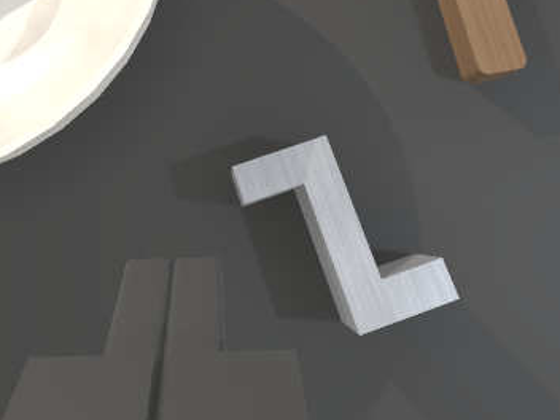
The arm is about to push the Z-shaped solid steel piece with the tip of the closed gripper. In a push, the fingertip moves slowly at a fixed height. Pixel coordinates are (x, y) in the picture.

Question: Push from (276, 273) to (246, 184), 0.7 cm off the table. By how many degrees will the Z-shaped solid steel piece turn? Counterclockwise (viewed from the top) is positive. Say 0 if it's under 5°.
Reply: -17
